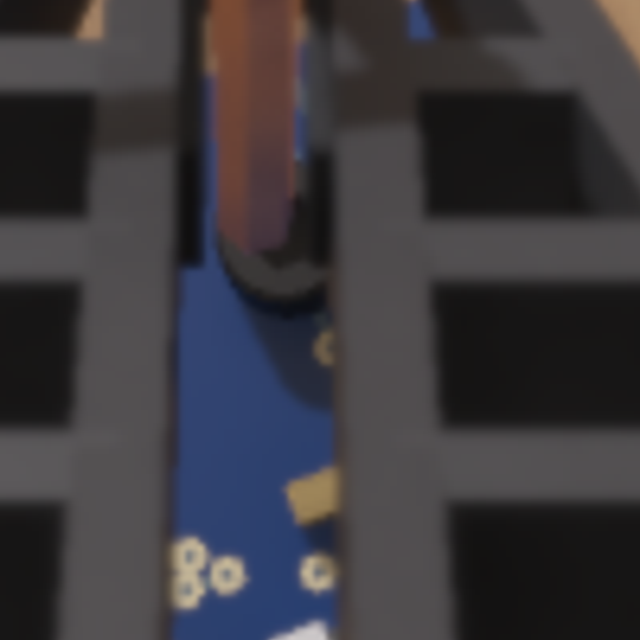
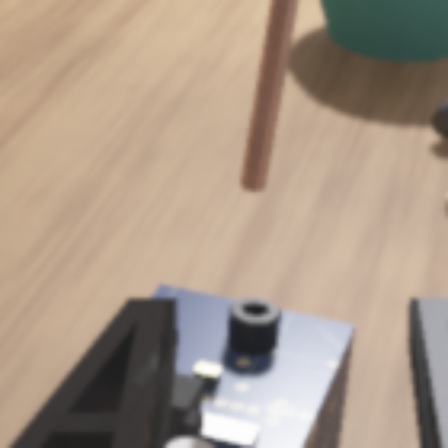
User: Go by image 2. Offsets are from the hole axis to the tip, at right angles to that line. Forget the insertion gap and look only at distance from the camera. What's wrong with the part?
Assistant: Too close to the camera.
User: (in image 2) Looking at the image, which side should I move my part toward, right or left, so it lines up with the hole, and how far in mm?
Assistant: Right, 2.1 mm
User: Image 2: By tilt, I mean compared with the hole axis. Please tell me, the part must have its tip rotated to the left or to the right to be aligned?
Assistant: To the right.
